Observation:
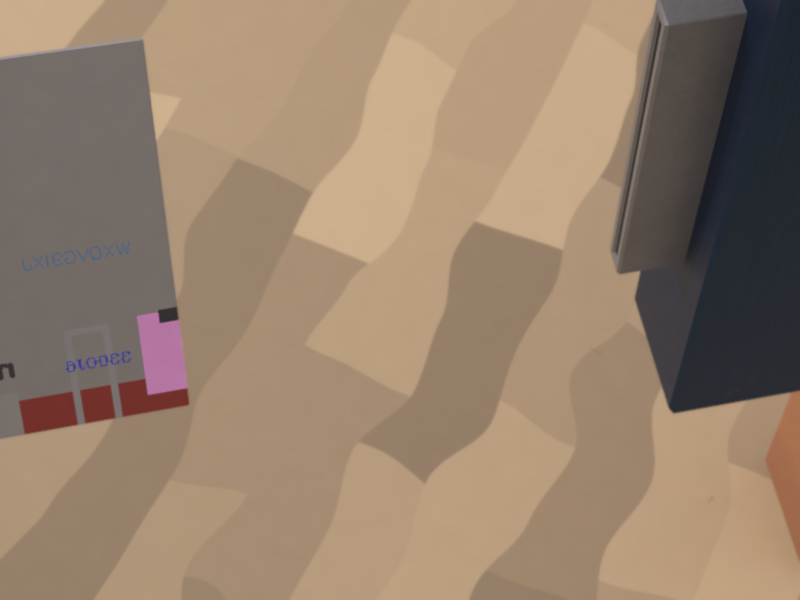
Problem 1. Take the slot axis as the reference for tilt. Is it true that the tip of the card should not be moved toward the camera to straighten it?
No
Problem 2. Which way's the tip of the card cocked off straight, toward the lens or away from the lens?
Away
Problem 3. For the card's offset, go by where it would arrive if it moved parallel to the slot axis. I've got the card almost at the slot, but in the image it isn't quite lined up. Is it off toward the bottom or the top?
bottom
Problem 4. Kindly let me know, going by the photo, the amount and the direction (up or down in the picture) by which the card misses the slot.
Down, 0.6 mm
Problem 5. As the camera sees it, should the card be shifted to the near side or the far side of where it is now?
the far side
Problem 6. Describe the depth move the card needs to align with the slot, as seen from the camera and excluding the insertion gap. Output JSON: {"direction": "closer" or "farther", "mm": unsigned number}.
{"direction": "farther", "mm": 3.0}
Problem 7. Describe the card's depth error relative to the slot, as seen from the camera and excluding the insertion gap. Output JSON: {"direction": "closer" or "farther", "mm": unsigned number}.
{"direction": "closer", "mm": 3.0}
